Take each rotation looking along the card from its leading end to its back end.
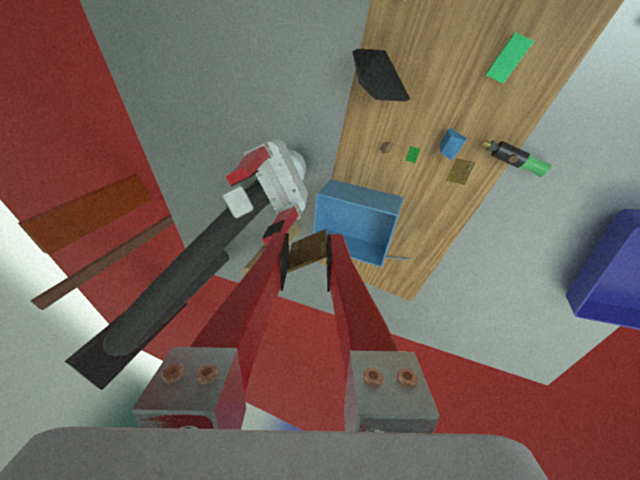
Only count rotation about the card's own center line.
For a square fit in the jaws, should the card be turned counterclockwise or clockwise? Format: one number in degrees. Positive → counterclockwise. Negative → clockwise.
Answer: 27
